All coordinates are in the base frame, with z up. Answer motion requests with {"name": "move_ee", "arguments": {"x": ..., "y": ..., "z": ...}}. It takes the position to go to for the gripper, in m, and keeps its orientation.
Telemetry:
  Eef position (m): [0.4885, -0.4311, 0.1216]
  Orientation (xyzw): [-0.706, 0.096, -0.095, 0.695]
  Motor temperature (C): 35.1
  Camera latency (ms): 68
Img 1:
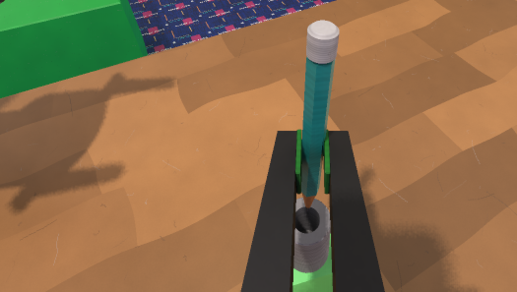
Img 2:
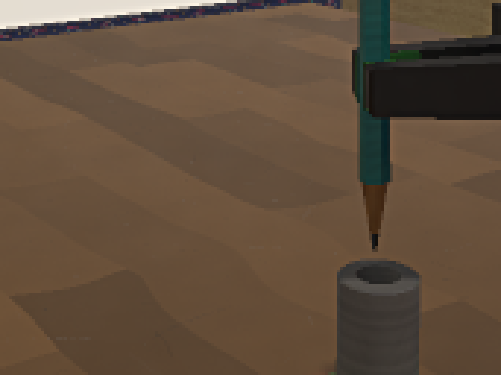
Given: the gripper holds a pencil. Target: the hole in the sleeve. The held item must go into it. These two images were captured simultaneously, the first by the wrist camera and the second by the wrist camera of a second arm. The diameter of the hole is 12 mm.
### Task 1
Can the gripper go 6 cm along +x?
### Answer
{"name": "move_ee", "arguments": {"x": 0.5485, "y": -0.4311, "z": 0.1216}}
